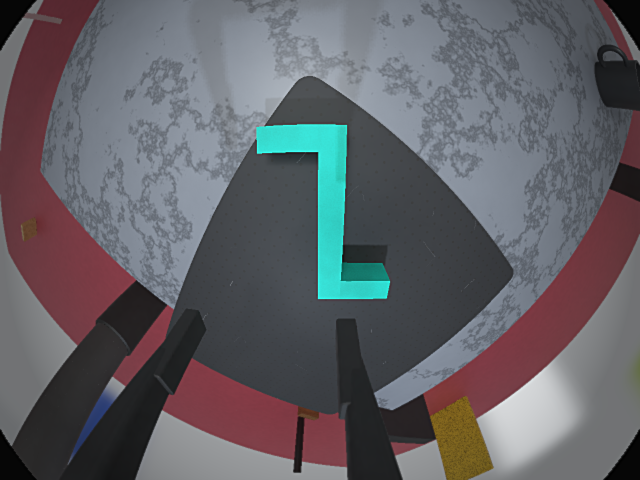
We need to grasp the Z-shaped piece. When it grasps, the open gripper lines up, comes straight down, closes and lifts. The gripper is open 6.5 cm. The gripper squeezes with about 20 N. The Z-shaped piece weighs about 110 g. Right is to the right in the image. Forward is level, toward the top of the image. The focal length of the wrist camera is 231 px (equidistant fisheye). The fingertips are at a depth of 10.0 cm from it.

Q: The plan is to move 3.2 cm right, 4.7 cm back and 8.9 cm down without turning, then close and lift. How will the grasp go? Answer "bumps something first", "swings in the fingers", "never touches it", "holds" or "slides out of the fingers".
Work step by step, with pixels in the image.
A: Open fingertips: (292, 294) and (365, 294)
Their height above the table: 2.1 cm
Way in: a finger hits the Z-shaped piece at (369, 294).
Answer: bumps something first

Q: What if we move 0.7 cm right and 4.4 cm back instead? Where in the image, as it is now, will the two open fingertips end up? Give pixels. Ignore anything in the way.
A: (236, 373) and (345, 379)

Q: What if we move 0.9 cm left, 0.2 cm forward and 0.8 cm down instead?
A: (194, 306) and (316, 314)
